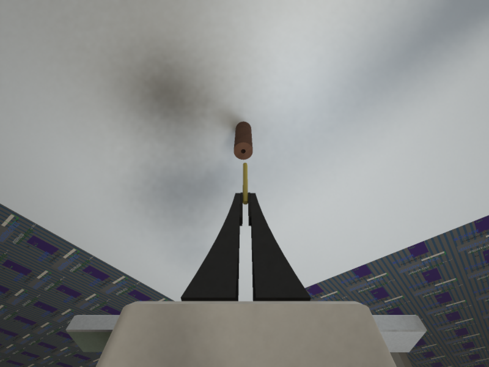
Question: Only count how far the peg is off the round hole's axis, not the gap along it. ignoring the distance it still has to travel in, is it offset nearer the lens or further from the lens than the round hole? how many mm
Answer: further from the lens, 8 mm

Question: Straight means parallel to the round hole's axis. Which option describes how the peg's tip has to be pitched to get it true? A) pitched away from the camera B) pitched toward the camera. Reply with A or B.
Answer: A

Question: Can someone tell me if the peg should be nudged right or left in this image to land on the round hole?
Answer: It should be nudged left.
